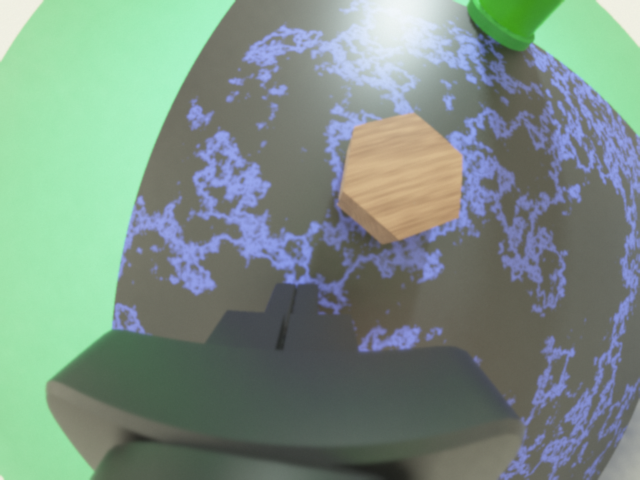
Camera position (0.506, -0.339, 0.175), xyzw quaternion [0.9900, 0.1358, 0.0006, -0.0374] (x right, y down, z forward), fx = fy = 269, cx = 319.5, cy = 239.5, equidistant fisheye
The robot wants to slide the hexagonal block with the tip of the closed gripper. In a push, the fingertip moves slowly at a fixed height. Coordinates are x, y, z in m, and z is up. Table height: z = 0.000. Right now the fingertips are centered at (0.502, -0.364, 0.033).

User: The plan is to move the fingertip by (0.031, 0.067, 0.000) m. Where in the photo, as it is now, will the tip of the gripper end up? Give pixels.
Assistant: (385, 197)

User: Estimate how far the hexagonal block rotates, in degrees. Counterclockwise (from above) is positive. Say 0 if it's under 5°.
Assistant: 0
